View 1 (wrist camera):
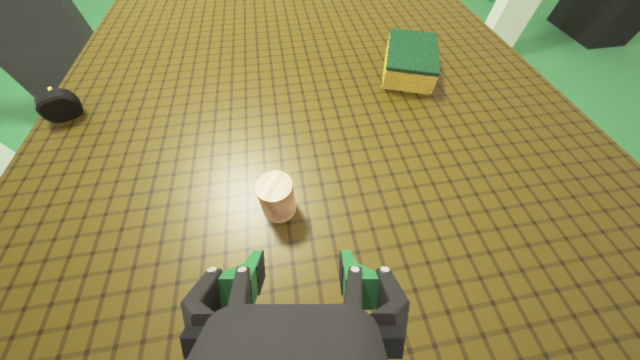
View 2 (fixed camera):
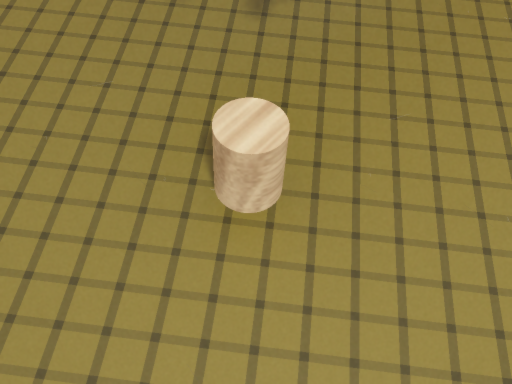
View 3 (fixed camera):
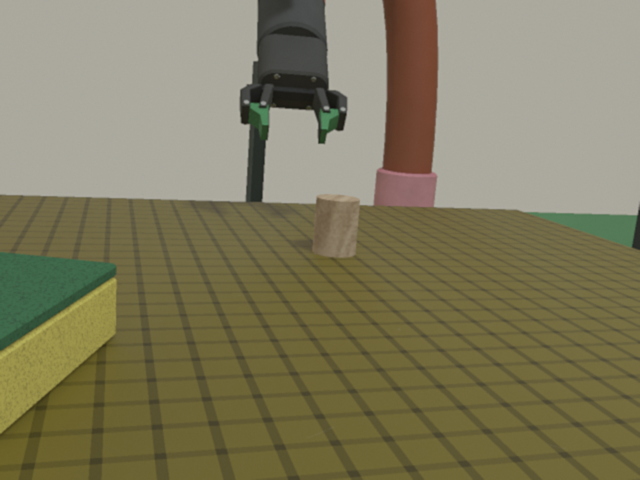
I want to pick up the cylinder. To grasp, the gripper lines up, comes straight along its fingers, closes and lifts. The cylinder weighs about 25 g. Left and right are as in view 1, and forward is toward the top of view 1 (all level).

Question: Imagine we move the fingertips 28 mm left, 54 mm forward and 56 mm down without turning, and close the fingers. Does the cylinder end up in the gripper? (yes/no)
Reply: no

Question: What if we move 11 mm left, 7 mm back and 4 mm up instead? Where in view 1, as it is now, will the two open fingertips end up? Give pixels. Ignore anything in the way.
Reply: (241, 273) and (320, 273)

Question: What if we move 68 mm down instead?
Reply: (279, 287) and (333, 287)

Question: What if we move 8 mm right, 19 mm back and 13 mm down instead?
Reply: (277, 301) and (352, 300)
